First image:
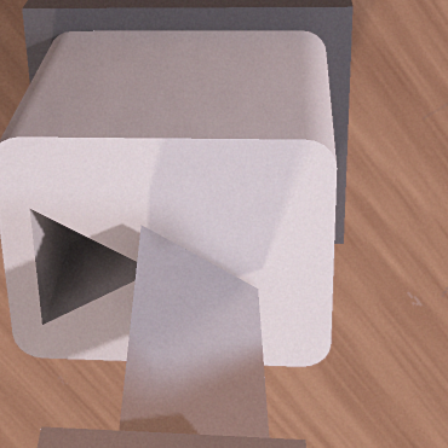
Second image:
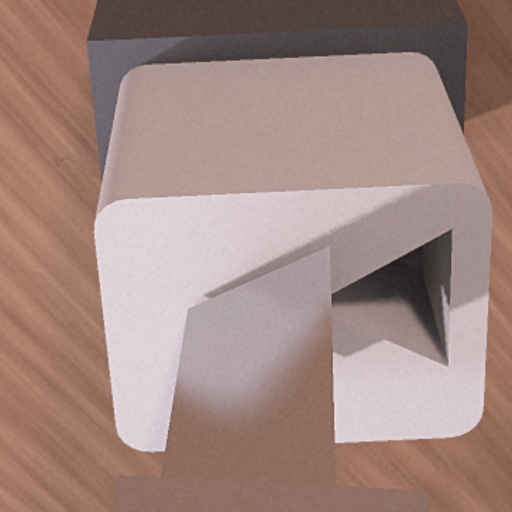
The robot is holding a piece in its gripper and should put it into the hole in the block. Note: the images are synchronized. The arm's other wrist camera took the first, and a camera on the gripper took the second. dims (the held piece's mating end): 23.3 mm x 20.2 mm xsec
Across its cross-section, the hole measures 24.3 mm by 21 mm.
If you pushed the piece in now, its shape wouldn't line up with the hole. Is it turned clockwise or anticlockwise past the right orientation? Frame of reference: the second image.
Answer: It's turned clockwise past it.

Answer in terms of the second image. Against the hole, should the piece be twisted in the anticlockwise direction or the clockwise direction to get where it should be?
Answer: anticlockwise

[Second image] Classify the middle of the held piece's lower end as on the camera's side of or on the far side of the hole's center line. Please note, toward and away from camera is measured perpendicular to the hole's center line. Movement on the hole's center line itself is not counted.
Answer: camera's side

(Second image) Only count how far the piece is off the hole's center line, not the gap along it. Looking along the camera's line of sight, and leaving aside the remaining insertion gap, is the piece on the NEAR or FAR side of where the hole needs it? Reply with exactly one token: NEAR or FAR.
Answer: NEAR

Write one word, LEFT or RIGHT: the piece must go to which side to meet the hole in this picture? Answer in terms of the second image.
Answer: RIGHT
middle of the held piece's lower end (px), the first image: [179, 285]
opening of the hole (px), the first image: [75, 269]
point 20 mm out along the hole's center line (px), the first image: [53, 338]
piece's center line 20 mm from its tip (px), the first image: [176, 358]
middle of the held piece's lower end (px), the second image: [279, 312]
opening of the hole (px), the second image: [403, 302]
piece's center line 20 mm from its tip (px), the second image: [276, 397]
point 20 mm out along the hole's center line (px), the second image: [422, 384]
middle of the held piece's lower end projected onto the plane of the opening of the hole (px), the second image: [278, 302]
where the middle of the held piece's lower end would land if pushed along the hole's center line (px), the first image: [180, 276]

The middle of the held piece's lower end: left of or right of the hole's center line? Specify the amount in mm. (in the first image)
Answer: 18 mm right

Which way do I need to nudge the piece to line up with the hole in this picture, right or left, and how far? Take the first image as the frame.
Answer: Left, 18 mm
